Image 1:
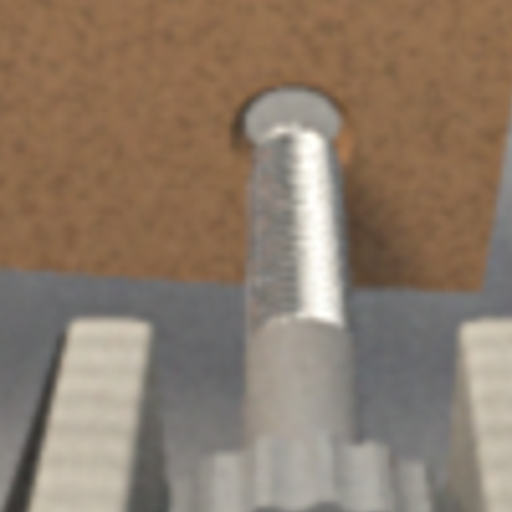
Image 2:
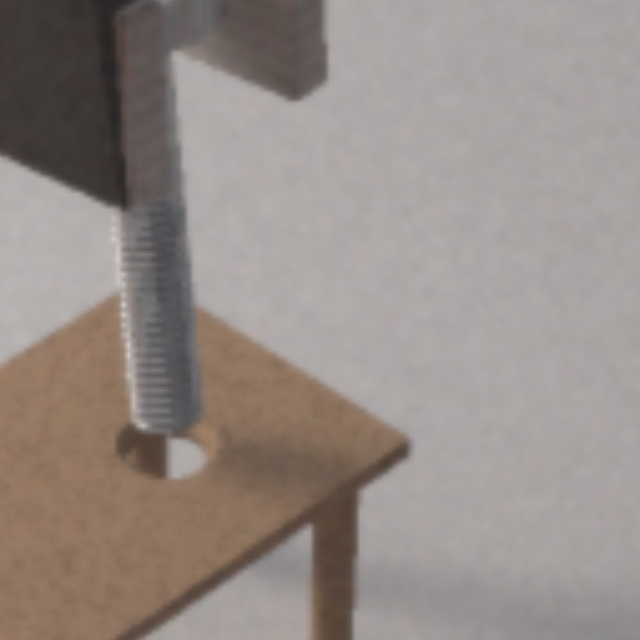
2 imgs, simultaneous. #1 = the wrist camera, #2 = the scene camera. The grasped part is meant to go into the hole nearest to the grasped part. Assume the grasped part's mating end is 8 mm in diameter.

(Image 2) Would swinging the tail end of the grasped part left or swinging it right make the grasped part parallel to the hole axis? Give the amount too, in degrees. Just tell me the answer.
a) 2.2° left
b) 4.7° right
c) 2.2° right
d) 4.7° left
b
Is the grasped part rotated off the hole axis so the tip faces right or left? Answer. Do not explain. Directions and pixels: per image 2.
Right
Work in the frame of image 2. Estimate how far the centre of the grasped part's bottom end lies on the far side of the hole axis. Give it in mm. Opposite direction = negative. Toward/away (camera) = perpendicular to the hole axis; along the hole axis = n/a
0
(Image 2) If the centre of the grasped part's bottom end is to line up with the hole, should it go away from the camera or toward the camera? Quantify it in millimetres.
0 mm
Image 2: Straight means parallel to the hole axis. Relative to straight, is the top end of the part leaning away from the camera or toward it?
It leans 5.4 degrees away from the camera.
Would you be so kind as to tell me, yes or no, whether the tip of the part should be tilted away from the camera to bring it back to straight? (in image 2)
Yes
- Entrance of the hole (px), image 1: (292, 136)
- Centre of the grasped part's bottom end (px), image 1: (295, 162)
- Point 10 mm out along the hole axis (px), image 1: (291, 206)
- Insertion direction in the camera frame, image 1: [-0.01, -0.44, 0.90]
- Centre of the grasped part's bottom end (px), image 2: (168, 415)
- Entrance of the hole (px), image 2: (166, 444)
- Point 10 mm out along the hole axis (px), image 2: (166, 371)
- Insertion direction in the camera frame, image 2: [-0.01, 0.65, 0.76]
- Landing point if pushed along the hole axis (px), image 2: (168, 443)
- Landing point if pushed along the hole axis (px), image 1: (295, 136)
